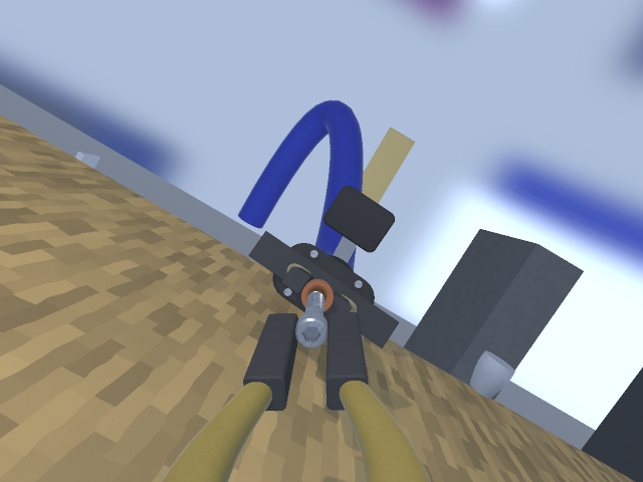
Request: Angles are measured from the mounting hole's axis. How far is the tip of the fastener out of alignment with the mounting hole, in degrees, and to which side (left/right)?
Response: 2 degrees, right
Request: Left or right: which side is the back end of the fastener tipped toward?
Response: Left
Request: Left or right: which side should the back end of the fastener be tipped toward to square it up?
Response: Right
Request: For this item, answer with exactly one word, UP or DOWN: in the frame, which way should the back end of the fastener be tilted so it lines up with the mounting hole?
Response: UP
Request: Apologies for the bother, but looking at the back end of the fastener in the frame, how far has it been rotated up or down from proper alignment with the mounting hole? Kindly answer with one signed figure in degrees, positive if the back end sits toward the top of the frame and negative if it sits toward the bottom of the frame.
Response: -18°
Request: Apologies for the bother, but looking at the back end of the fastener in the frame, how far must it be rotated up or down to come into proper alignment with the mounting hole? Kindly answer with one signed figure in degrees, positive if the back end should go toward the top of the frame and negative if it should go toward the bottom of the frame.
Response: +18°
